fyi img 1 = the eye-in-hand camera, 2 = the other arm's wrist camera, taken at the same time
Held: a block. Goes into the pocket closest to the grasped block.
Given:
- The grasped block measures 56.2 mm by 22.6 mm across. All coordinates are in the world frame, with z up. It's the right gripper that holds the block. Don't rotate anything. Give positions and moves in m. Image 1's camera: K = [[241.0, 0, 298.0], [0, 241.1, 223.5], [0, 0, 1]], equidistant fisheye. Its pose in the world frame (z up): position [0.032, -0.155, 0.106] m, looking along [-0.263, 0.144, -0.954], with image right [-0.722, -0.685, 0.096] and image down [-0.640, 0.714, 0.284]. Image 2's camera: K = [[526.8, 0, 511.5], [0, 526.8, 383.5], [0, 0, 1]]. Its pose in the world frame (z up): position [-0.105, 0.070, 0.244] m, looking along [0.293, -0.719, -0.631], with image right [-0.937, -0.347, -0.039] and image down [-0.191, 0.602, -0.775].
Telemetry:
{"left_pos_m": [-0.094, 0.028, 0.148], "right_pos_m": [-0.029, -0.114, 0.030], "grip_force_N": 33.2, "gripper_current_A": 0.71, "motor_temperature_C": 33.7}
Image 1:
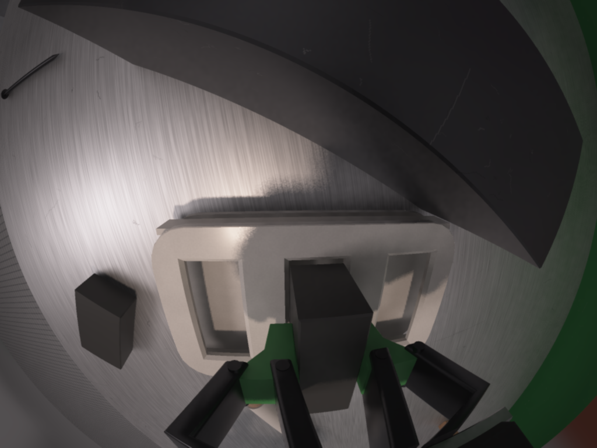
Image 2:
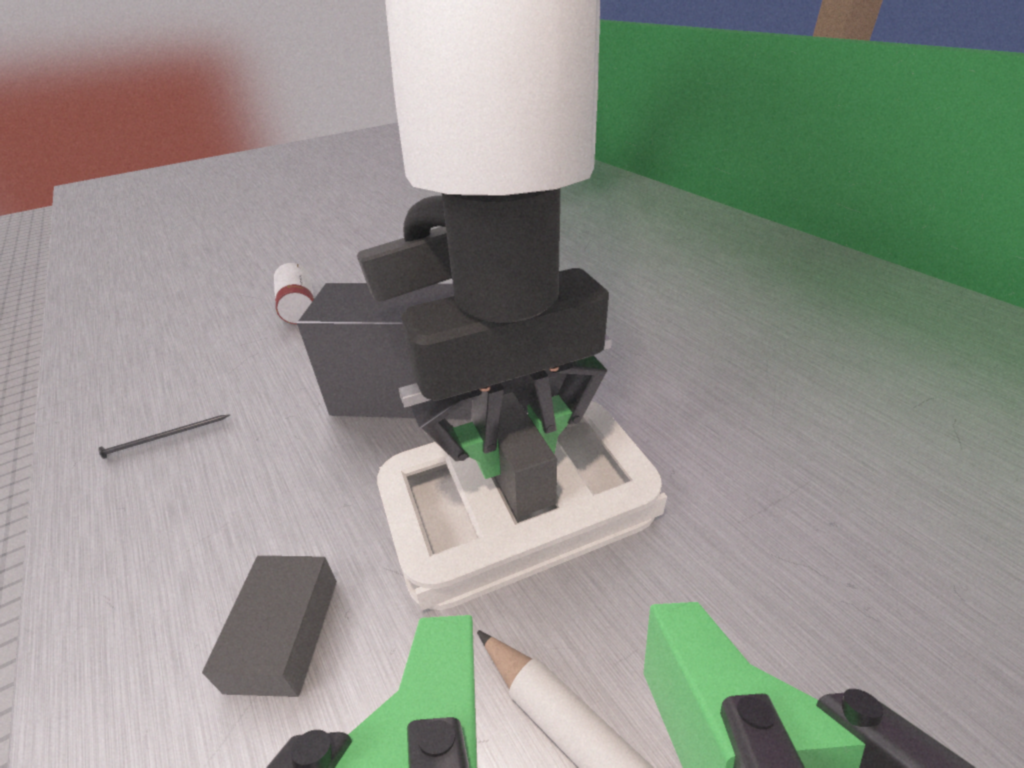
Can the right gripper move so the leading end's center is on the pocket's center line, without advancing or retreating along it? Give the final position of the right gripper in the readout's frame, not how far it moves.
[-0.029, -0.114, 0.030]

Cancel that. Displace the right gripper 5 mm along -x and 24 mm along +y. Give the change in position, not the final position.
[-0.005, 0.024, 0.000]

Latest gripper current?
0.71 A
